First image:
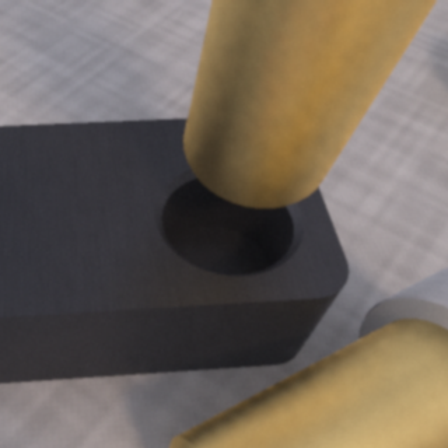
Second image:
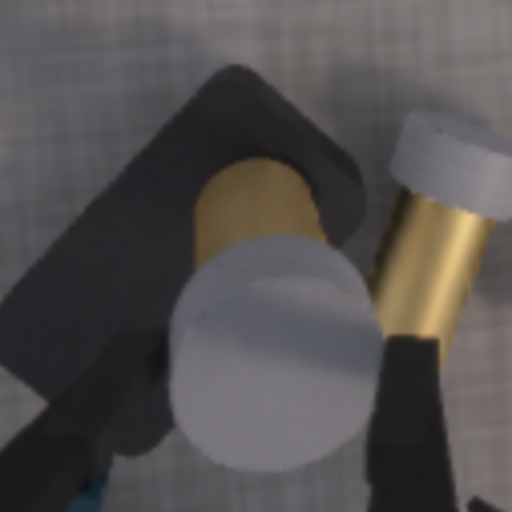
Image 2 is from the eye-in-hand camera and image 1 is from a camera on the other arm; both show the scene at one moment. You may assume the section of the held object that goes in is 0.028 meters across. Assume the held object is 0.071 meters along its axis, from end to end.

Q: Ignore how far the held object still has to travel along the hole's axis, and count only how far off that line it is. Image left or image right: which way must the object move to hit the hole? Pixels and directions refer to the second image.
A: Image right
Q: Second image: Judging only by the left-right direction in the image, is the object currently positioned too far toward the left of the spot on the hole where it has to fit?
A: Yes
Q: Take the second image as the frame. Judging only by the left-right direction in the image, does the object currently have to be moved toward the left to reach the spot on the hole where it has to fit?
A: No
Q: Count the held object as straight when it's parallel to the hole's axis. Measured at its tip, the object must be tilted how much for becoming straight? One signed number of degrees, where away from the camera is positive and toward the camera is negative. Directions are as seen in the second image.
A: +6°
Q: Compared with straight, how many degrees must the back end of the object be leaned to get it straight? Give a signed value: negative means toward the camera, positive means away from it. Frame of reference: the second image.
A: -6°
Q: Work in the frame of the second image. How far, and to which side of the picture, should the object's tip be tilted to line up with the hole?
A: 8° to the right
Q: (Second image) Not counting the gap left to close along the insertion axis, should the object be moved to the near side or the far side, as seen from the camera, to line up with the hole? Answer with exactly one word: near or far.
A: far
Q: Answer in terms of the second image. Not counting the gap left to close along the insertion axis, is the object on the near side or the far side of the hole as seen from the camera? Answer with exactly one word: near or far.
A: near
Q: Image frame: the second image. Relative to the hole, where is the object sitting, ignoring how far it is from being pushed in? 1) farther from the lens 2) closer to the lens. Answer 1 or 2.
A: 2
